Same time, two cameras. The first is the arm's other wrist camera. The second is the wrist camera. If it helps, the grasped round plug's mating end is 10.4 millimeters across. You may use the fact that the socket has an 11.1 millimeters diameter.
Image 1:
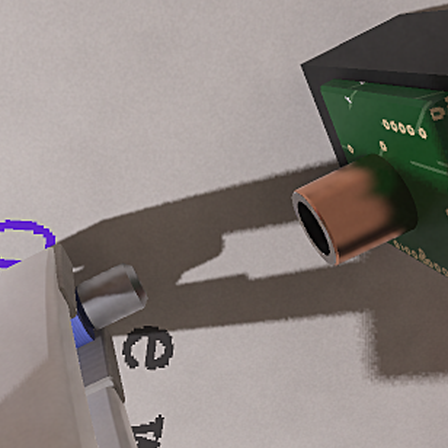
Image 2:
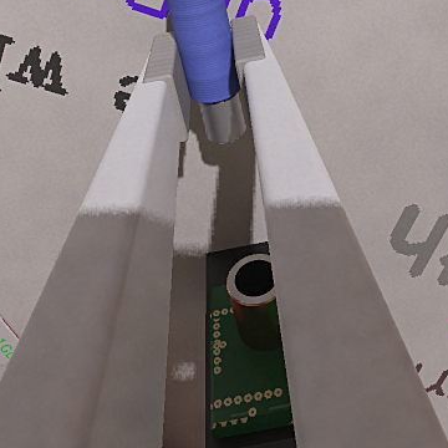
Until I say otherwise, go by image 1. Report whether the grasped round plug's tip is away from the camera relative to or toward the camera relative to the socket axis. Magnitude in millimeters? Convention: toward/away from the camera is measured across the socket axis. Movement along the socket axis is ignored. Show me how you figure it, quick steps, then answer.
Image 1: tip at (140, 281), socket at (313, 228)
Image 2: tip at (227, 136), socket at (256, 277)
Let g be the gap along the axis, d the offset away from image 1's camera, and s the offset downward in image 1
s ≈ -5.2 mm
In image 1 it looks 35.1 mm out along the axis: 0.97 g + 0.23 d + 0.01 s = 35.1
In image 2 it looks 32.6 mm out along the axis: 0.7 g + 0.68 d - 0.22 s = 32.6
Solving: g = 33.4 mm, d = 11.8 mm
Answer: 11.8 mm away
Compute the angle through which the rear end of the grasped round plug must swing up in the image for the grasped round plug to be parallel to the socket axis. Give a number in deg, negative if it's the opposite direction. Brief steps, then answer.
Tip at (140, 281)
10 mm back along its center line: (97, 302)
If it were straight, that would be at (97, 302)
The difference has a component of 0.0 px down in the image
At about 4.78 px/mm, that's 0.0 / 4.78 = 0.0 mm
Its rear end leans asin(0.0 / 10) = 0° that way
Answer: 0
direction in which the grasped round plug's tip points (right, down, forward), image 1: [0.89, -0.44, -0.10]
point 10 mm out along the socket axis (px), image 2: (248, 246)
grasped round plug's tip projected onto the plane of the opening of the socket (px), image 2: (251, 239)
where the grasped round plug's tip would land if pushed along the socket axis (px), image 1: (287, 210)
